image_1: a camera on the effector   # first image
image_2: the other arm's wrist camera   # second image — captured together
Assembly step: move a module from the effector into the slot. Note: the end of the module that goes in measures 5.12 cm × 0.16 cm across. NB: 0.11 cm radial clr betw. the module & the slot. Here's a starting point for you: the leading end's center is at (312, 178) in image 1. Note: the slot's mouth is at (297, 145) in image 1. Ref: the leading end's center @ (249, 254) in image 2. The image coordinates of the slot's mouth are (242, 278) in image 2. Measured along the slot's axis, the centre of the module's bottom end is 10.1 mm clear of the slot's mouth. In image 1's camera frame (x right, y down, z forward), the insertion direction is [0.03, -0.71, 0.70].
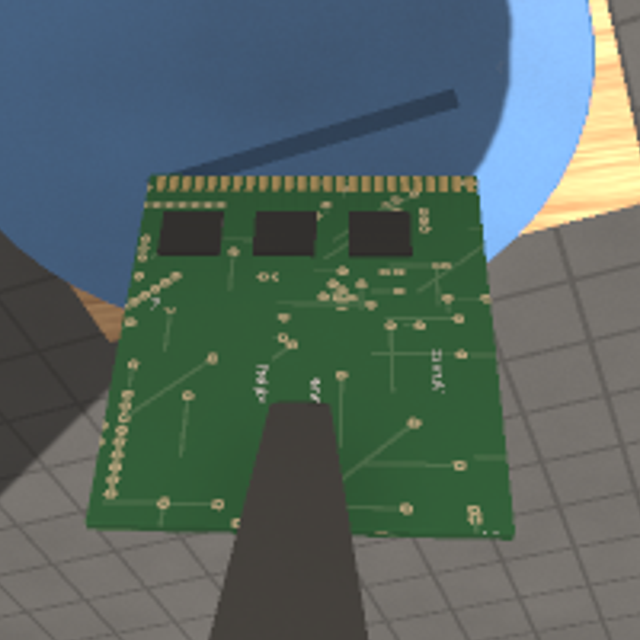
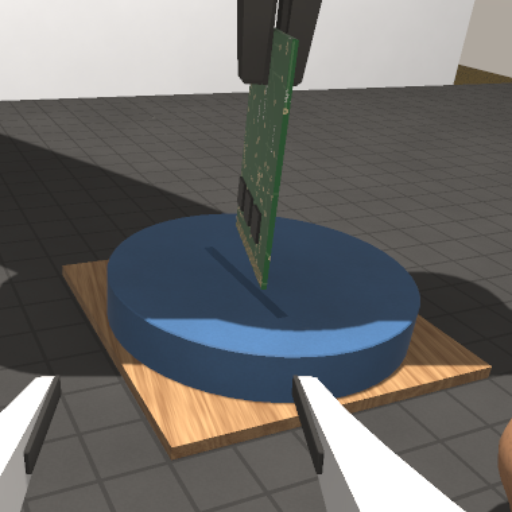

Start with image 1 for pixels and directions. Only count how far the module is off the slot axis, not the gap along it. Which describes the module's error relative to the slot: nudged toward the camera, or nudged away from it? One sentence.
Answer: It's nudged toward the camera.
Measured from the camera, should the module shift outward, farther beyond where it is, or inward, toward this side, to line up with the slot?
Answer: Outward
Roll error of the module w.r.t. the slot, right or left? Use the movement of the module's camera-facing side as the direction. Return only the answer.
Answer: right
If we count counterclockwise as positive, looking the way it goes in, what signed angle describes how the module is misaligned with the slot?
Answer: -19°
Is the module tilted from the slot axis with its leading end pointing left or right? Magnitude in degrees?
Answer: right, 1°
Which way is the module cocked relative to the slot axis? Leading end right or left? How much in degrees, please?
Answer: right, 1°
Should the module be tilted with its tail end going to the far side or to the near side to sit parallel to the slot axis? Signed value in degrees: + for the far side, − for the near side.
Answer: 0
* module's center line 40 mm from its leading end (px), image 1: (304, 366)
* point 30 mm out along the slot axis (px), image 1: (296, 270)
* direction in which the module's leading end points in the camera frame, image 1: [0.06, -0.71, 0.70]
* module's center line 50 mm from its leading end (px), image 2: (267, 93)
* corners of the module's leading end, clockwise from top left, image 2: (236, 226), (240, 226), (265, 289), (260, 289)
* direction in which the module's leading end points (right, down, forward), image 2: [-0.06, 0.87, 0.50]
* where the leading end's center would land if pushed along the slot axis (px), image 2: (246, 282)
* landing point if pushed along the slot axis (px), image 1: (312, 139)
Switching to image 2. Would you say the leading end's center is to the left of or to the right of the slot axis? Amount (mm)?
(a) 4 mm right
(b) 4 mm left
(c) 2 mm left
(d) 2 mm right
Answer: d
